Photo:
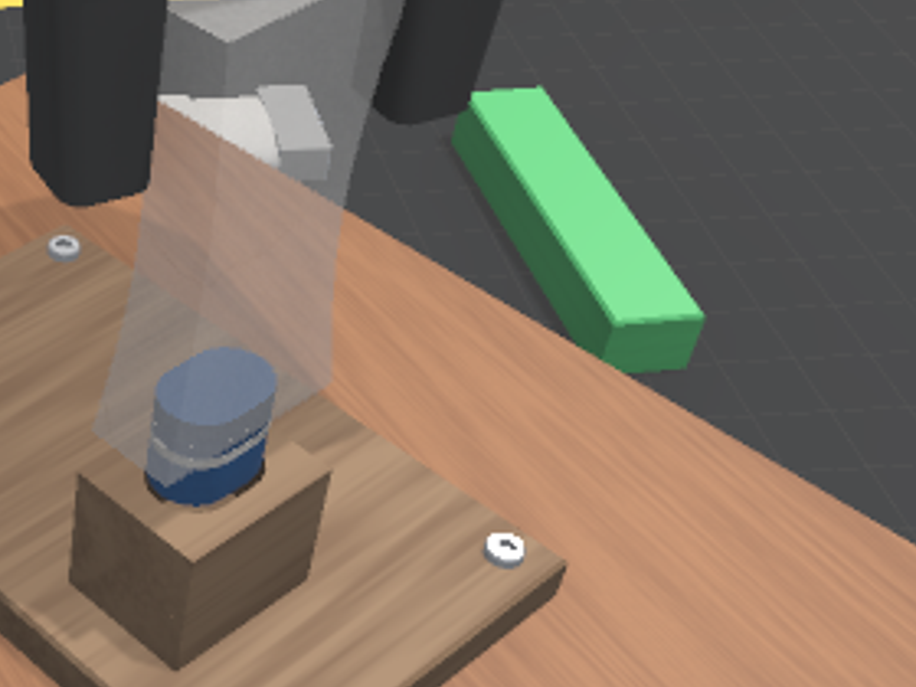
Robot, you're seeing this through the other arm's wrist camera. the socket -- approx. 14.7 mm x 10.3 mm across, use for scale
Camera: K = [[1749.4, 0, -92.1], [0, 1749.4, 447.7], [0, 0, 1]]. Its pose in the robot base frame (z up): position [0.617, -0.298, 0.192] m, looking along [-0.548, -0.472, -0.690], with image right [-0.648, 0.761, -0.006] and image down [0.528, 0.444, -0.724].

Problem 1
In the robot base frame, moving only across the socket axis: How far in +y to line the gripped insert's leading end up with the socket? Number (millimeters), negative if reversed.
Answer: 0.2
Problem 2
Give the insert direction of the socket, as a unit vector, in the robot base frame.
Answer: [0.00, 0.00, -1.00]
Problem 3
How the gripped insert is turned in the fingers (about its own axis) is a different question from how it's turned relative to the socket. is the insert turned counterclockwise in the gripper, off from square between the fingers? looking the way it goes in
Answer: yes
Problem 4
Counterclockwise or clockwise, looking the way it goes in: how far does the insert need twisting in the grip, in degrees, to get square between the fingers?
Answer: clockwise, 17 degrees
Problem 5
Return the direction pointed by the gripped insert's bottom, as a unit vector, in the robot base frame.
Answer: [0.00, 0.00, -1.00]
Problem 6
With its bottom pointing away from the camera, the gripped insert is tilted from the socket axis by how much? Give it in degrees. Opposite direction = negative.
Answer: 0
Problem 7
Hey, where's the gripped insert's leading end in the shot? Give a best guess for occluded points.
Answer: (203, 468)
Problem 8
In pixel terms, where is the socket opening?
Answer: (205, 470)
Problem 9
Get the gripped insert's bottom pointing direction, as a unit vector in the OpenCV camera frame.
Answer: [0.00, 0.73, 0.69]
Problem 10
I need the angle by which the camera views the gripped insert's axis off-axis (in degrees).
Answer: 47
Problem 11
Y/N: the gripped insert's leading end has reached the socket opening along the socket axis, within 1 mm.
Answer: Yes
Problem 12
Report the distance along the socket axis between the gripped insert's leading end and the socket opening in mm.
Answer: 0.2 mm
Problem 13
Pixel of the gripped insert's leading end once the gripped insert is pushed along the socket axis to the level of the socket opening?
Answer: (203, 469)
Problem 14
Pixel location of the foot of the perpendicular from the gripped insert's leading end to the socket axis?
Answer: (205, 469)
